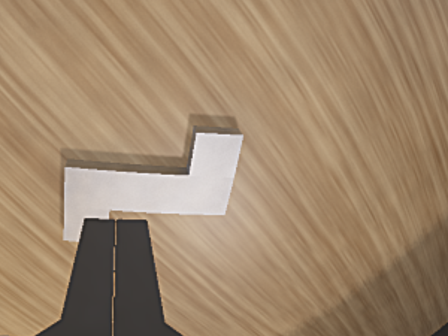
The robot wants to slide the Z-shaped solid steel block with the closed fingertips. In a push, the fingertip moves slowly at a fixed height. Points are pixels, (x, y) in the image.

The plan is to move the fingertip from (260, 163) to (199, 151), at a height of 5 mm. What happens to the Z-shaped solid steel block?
It slides, and turns counterclockwise by about 15° (seen from above).
